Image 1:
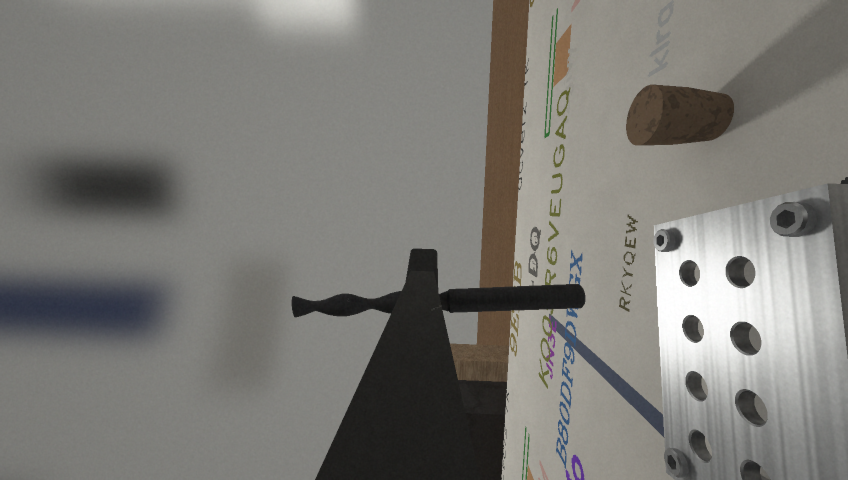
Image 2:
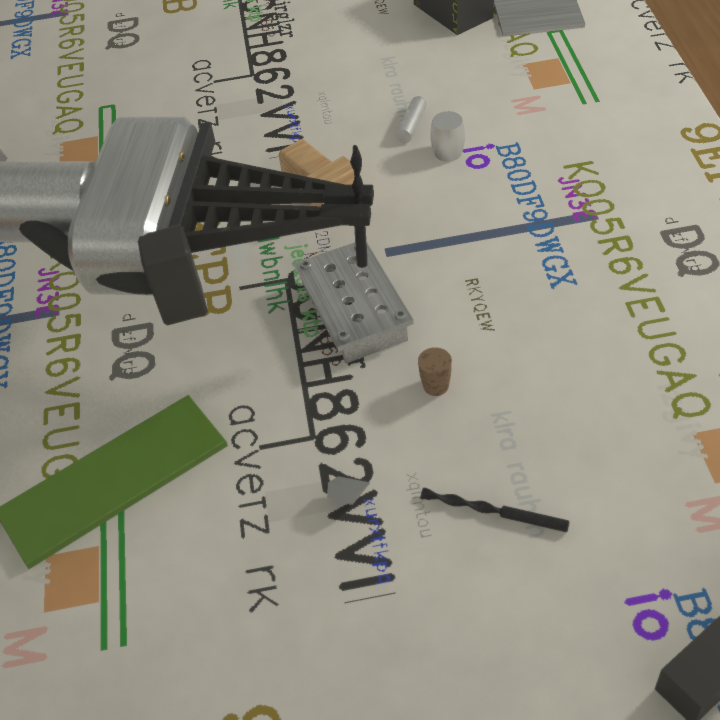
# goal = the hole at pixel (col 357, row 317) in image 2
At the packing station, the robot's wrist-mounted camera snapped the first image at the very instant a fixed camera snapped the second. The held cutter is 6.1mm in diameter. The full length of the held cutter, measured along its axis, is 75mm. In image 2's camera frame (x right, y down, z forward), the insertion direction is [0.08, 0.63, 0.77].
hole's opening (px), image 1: (739, 272)
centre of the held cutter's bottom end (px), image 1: (581, 295)
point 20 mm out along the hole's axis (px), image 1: (650, 269)
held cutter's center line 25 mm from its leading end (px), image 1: (481, 299)
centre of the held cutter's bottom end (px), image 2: (362, 265)
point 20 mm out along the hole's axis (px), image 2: (354, 293)
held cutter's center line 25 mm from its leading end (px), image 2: (360, 228)
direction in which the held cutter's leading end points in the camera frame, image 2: [0.04, 0.71, 0.71]
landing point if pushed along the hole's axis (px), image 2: (366, 304)
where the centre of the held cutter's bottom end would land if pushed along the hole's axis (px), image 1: (710, 300)
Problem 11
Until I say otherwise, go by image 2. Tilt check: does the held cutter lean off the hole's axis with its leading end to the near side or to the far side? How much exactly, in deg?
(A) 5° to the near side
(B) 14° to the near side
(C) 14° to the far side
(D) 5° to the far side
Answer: A
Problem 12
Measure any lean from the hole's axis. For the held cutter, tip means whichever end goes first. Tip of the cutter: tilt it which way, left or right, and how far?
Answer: 3° to the right
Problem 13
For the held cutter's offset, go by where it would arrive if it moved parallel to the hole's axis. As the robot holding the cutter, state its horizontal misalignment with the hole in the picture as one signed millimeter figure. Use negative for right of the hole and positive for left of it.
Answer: -6 mm
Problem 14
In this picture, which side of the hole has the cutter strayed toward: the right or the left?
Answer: It has strayed toward the right.
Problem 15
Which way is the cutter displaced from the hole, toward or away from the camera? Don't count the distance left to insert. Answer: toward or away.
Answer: away
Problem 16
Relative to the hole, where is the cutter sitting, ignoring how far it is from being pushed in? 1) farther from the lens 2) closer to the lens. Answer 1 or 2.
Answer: 1
